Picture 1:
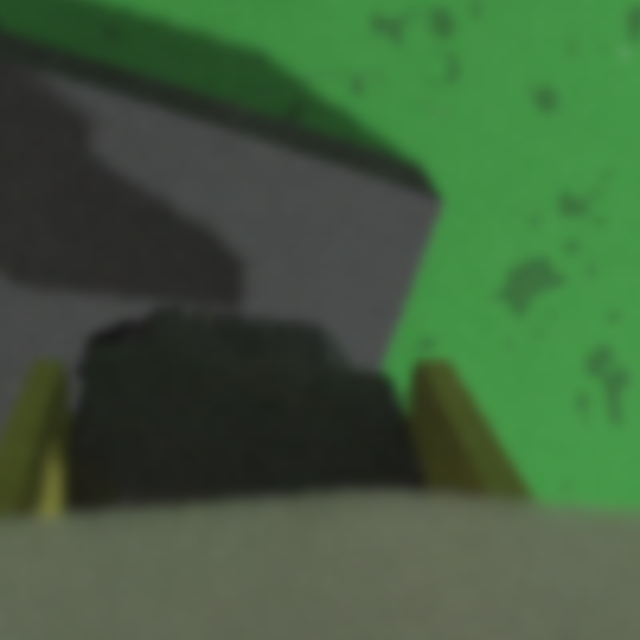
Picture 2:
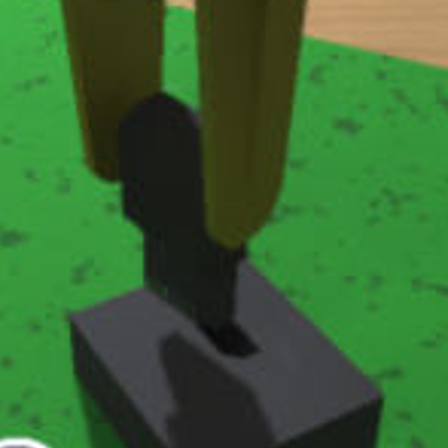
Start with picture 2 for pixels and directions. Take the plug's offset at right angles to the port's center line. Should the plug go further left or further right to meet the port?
right

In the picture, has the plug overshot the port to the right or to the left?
It has overshot to the left.

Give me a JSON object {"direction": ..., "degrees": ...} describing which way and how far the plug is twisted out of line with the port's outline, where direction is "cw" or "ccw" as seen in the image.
{"direction": "ccw", "degrees": 12}

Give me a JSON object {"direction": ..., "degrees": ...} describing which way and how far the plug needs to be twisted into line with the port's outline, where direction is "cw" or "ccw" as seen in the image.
{"direction": "cw", "degrees": 12}

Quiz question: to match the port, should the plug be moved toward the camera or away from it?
Away from it

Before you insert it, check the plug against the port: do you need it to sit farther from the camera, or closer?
Farther

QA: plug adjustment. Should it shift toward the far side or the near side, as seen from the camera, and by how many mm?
Far side, 2 mm
